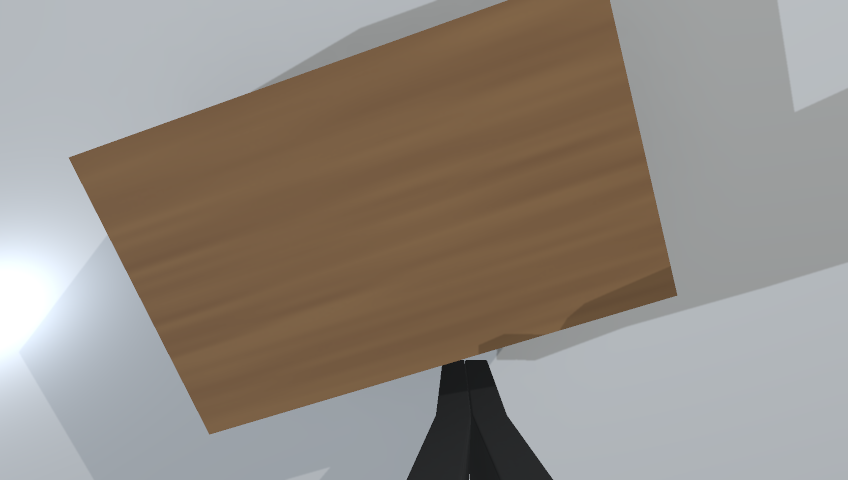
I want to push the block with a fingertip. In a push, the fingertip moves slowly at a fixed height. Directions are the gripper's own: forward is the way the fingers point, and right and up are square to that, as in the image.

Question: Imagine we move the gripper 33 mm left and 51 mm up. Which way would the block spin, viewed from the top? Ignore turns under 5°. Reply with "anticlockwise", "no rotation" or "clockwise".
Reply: clockwise

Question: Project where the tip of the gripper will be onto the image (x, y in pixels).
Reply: [331, 197]

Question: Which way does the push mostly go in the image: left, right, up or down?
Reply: up

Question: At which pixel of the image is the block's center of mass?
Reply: [391, 198]

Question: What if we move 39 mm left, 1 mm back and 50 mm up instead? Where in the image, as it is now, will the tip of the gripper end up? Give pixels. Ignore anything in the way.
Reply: [307, 202]
